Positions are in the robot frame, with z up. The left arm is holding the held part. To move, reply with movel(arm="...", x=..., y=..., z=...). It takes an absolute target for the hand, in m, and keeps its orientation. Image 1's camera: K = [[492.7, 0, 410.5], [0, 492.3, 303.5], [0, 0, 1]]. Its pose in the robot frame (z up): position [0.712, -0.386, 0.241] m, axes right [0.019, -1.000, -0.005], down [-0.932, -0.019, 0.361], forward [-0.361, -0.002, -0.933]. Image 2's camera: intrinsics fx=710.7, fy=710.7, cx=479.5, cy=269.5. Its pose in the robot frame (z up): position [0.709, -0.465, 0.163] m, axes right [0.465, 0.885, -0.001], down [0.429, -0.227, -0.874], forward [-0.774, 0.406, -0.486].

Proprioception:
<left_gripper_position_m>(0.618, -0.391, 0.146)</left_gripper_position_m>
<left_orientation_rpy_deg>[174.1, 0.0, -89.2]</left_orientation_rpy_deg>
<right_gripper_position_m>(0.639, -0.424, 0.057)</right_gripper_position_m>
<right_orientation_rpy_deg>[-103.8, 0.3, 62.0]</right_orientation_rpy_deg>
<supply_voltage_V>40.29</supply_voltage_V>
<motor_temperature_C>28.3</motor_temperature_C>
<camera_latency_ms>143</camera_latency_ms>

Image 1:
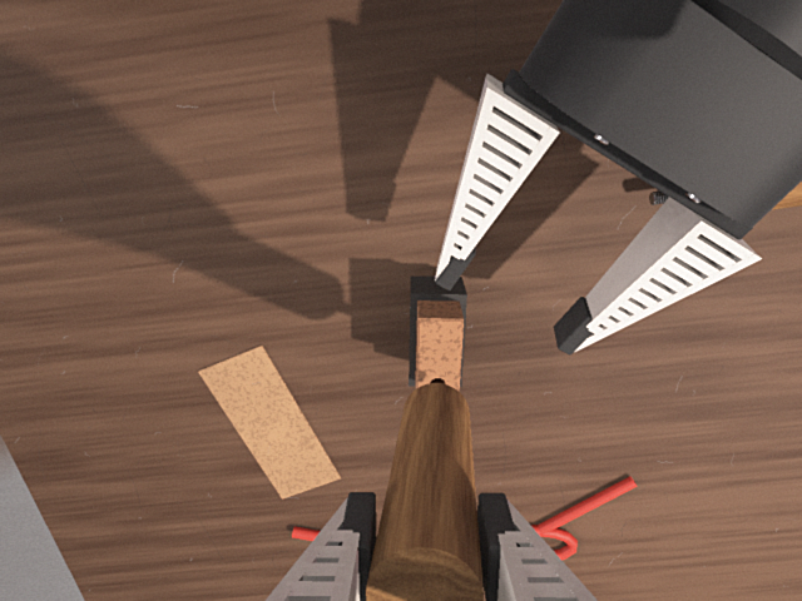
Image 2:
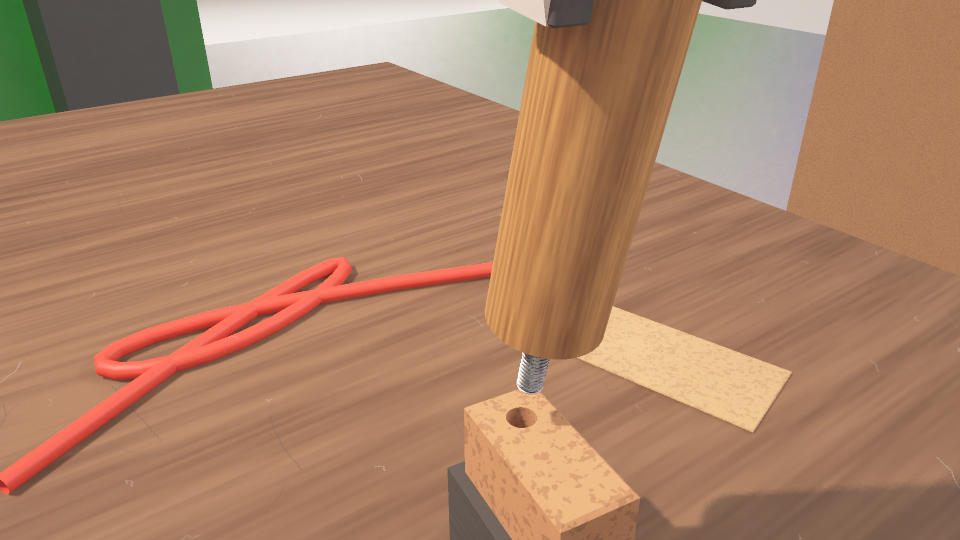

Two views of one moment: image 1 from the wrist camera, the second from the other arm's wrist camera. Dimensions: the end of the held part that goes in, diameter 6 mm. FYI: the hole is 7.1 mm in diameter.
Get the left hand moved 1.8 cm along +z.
movel(arm="left", x=0.618, y=-0.391, z=0.164)
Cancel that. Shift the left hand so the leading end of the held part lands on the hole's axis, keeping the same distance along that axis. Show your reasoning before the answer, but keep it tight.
Now at (0.618, -0.391, 0.146)
Move by (-0.002, -0.001, 0.000)
x: 0.618 - 0.002 = 0.616
y: -0.391 - 0.001 = -0.392
z: 0.146 + 0.000 = 0.146
=> movel(arm="left", x=0.616, y=-0.392, z=0.146)
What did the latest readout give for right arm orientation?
[-103.8, 0.3, 62.0]
